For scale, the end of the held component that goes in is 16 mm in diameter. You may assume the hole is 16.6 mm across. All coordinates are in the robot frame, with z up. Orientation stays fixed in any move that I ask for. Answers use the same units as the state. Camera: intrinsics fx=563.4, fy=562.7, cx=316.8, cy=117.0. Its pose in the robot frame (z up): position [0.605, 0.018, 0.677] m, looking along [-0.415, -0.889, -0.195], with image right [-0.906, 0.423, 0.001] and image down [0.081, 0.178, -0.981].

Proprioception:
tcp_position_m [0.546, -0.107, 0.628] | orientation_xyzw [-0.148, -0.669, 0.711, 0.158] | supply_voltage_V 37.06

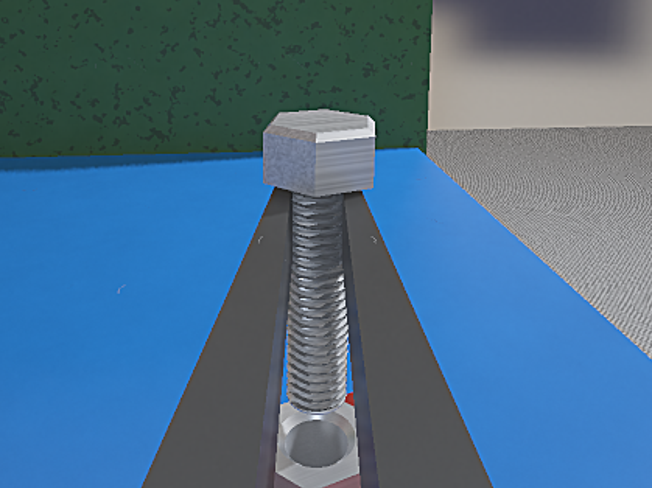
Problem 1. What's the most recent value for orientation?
[-0.148, -0.669, 0.711, 0.158]
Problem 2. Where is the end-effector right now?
[0.546, -0.107, 0.628]
